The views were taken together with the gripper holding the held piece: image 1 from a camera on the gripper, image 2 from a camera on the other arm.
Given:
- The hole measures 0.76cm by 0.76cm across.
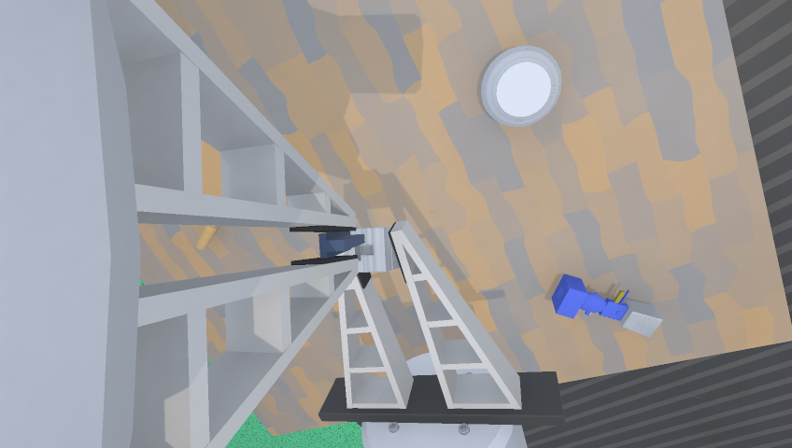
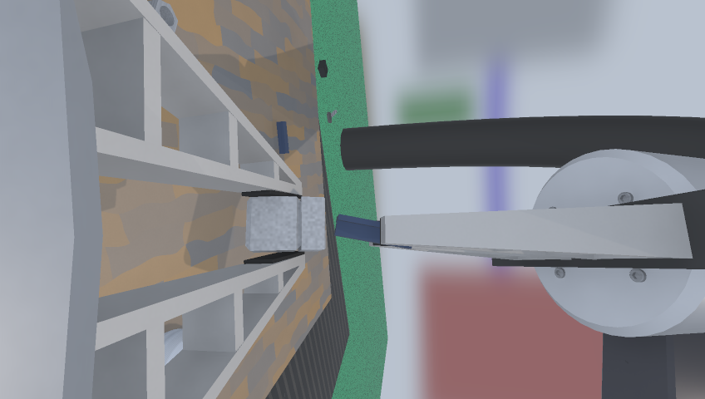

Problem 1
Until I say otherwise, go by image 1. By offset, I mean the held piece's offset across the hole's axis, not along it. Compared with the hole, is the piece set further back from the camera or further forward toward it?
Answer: Further back

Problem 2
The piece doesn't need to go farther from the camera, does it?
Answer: No, it doesn't.

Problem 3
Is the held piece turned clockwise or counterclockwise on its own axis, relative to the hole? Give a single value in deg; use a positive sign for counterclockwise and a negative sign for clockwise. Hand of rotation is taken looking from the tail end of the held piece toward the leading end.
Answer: 0.0

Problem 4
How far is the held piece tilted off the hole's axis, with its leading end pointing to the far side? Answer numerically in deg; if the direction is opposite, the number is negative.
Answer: 10.9
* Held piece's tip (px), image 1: (354, 238)
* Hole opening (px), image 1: (363, 250)
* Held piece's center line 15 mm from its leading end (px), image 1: (344, 242)
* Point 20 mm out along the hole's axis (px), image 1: (339, 252)
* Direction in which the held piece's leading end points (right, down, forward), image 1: [0.12, -0.03, 0.99]
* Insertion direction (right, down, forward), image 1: [0.31, 0.03, 0.95]
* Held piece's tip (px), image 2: (336, 225)
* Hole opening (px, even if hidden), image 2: (321, 225)
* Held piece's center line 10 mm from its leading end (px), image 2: (363, 230)
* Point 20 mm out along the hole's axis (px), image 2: (377, 225)
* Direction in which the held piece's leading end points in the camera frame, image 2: [-0.97, -0.19, -0.12]
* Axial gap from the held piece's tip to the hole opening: 6 mm
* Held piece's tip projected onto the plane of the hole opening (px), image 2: (320, 225)
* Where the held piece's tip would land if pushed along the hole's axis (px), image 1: (361, 238)

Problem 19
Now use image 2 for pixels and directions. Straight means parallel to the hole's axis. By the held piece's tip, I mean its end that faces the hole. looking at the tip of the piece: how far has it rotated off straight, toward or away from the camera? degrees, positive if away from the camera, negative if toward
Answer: +5.2°

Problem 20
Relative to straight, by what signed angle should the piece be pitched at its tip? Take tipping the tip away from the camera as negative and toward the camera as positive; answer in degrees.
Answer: +5.2°
